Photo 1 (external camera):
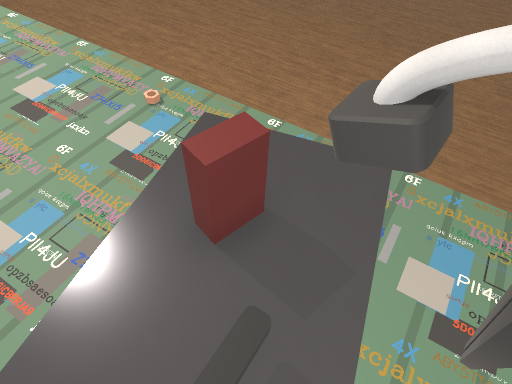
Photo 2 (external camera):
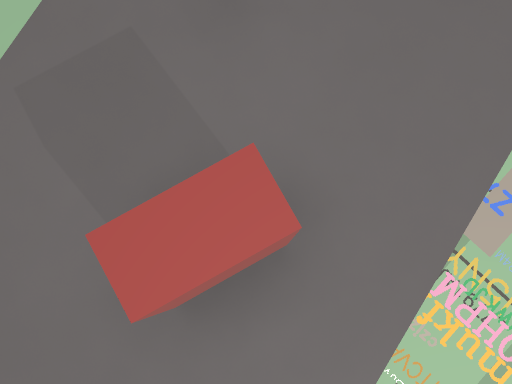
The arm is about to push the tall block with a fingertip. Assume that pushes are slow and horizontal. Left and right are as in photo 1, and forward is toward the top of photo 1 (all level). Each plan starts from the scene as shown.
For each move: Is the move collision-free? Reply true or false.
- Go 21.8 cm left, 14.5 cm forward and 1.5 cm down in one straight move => false
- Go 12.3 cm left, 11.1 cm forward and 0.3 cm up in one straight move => true
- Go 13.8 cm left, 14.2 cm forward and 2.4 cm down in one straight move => false
